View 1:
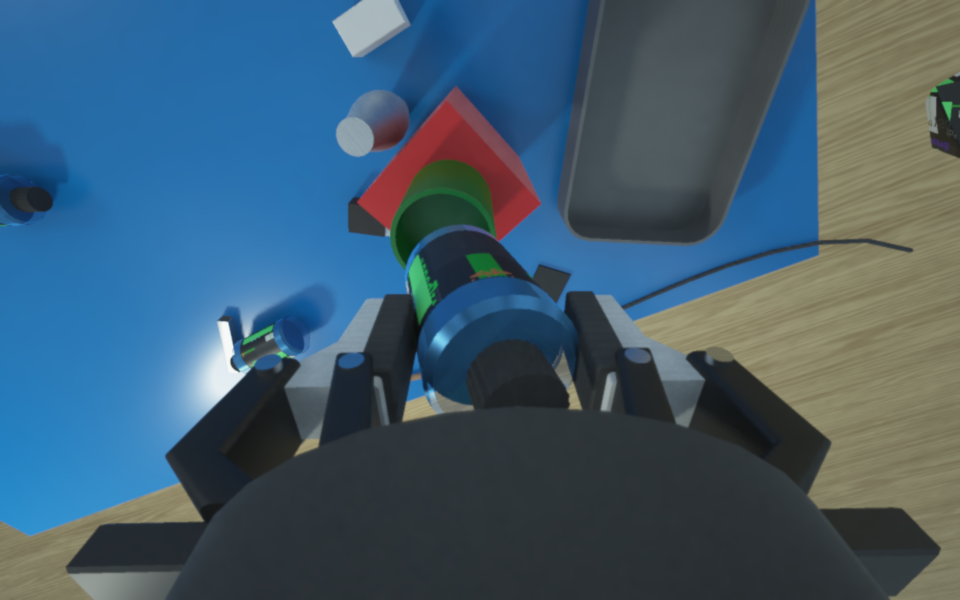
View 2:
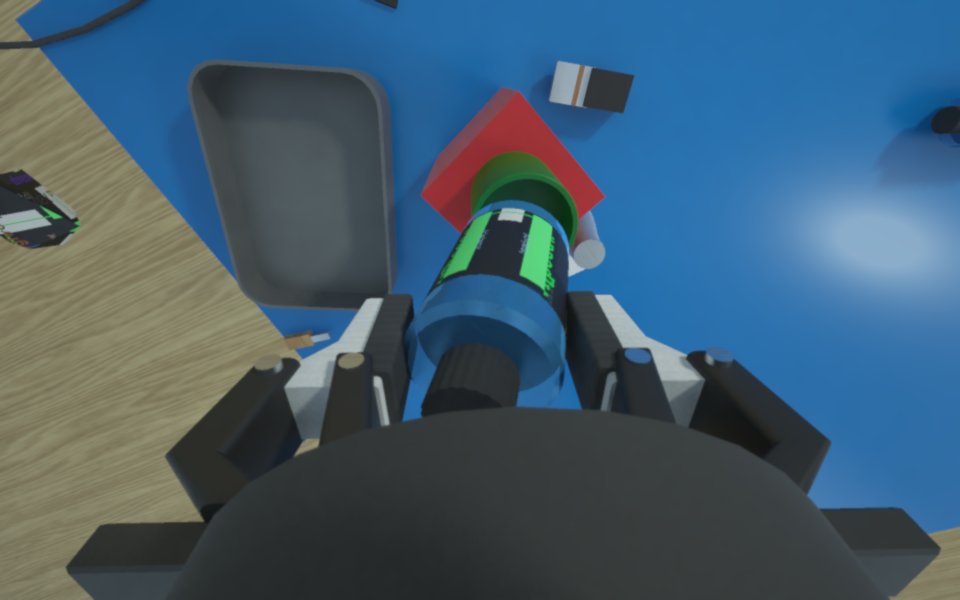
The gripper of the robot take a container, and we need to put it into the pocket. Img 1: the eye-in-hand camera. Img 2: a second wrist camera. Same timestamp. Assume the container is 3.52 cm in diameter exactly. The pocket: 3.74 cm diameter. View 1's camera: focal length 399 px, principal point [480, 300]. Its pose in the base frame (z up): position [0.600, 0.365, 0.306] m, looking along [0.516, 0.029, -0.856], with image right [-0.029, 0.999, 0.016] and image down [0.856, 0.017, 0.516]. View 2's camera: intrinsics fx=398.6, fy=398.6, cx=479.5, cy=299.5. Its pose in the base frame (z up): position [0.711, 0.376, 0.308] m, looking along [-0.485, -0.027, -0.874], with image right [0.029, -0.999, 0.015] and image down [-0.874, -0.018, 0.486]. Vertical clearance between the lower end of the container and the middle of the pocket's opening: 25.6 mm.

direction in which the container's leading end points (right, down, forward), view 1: [-0.23, -0.42, 0.88]
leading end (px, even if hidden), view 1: [457, 274]
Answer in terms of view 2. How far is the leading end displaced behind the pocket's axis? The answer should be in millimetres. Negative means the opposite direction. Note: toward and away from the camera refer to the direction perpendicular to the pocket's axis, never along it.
-3.3
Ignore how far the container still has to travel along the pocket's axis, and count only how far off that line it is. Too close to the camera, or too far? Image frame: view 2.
Too close.
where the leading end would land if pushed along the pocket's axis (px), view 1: [459, 244]
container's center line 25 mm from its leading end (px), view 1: [473, 306]
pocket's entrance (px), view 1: [443, 241]
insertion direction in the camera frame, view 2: [-0.02, -0.49, 0.87]
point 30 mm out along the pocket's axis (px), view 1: [437, 277]
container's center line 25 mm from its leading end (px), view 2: [502, 291]
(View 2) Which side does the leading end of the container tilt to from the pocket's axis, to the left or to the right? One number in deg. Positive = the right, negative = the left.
+13
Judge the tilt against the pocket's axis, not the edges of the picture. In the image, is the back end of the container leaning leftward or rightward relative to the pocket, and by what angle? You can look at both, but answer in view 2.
Leftward, 13°
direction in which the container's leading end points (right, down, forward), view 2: [0.20, -0.55, 0.81]
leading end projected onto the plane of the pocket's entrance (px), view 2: [508, 224]
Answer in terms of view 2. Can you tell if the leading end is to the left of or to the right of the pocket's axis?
left
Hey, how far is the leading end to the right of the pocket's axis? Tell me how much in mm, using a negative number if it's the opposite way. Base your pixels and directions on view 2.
-5.6
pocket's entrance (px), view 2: [524, 228]
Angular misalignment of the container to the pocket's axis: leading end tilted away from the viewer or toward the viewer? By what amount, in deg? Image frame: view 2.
1° toward
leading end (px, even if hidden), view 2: [514, 250]
